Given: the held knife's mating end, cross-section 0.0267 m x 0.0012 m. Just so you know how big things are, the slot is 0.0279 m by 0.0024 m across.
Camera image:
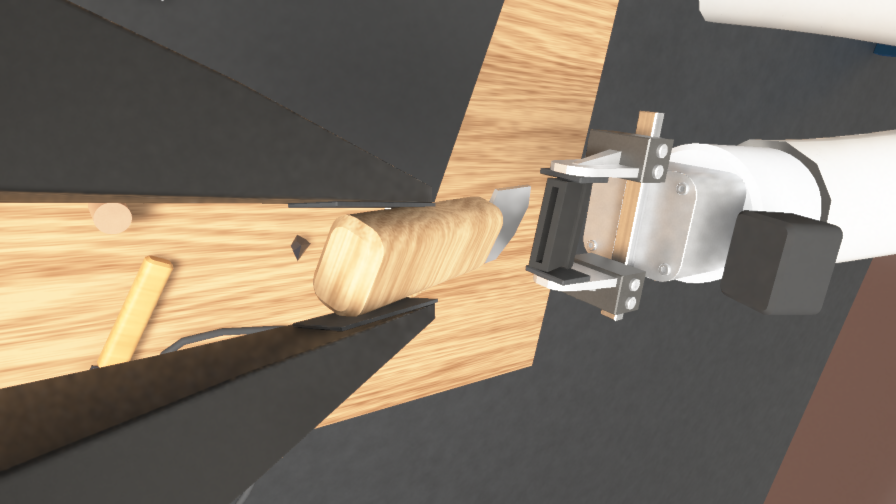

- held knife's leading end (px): (520, 220)
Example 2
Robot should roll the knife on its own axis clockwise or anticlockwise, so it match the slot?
anticlockwise
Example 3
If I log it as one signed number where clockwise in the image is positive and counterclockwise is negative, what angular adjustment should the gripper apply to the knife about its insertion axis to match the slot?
-15°
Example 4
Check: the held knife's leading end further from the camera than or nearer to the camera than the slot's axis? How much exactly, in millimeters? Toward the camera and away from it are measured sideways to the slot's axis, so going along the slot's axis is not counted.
further, 2.4 mm
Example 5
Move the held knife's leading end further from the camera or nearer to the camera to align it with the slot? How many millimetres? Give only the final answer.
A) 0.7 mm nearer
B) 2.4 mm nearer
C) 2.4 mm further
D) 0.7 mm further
B
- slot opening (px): (547, 225)
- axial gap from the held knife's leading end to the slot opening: 18.8 mm
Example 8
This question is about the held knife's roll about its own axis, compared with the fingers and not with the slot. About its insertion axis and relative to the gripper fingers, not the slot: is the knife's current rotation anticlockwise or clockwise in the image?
clockwise
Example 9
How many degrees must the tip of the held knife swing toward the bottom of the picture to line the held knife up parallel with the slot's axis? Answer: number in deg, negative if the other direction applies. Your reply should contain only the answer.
2
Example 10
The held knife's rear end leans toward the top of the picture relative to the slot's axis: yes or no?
no
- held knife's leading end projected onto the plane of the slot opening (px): (539, 217)
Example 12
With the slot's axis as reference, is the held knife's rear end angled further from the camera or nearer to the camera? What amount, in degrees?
further, 1°
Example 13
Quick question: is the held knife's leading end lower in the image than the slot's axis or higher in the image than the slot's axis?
higher
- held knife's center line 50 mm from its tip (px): (449, 239)
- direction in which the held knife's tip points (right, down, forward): [0.47, -0.15, 0.87]
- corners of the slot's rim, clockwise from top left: (552, 186), (558, 187), (541, 263), (535, 261)
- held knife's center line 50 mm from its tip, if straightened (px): (450, 231)
